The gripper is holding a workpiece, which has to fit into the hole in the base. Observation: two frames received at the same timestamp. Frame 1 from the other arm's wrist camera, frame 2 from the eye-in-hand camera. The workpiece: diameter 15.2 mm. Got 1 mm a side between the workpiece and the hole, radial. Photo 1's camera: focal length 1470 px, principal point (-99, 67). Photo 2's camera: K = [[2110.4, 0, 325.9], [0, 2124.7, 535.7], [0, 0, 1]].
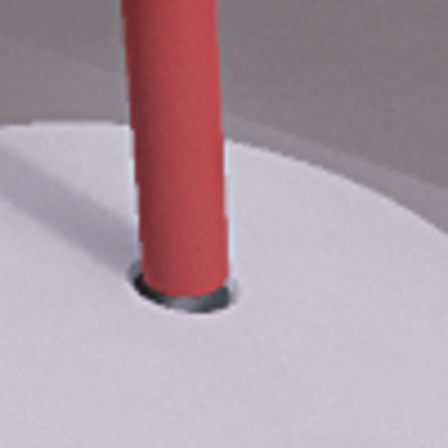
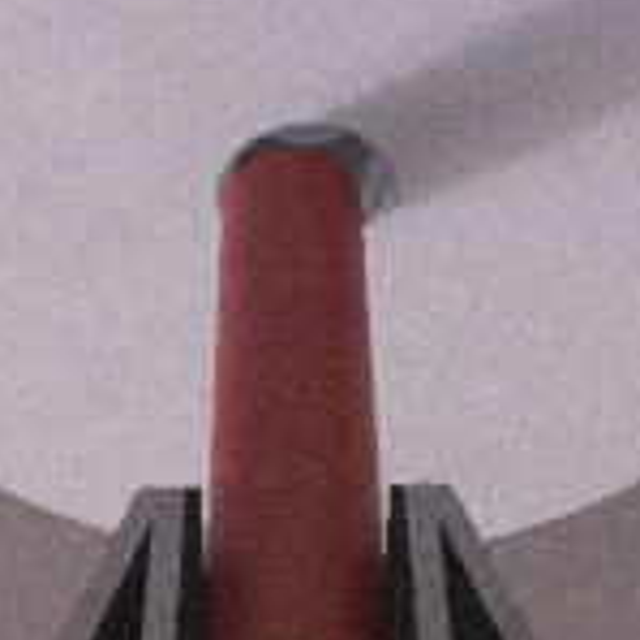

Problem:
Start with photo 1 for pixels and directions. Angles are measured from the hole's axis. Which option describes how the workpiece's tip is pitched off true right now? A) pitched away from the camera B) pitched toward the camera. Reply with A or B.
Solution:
A
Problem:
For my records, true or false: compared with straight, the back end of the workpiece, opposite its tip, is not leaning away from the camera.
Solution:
True
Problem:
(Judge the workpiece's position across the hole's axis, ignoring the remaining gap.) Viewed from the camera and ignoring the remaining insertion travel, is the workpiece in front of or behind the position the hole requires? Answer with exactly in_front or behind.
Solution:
in_front
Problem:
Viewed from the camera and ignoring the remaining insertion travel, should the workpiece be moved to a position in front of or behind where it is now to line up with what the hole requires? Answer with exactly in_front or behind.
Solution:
behind
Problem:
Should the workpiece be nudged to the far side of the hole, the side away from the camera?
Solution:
Yes
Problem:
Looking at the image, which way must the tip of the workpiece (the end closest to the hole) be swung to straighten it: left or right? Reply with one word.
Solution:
left
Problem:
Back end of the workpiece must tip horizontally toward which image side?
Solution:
Right
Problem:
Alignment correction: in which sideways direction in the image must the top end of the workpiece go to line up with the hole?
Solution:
Right
